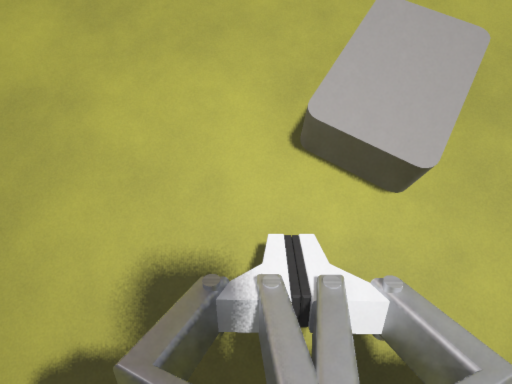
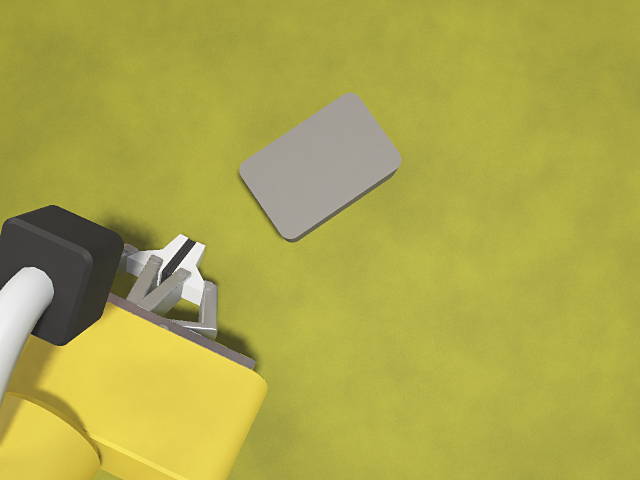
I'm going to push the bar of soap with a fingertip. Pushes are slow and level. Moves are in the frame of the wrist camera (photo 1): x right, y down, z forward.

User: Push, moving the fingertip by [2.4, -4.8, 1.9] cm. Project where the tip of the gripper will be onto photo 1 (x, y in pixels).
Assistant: [344, 121]

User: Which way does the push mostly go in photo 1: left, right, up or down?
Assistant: up

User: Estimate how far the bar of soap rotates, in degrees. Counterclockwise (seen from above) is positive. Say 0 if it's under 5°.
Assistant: -6

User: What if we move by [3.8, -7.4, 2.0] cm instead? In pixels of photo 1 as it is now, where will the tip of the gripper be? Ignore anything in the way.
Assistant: [376, 60]
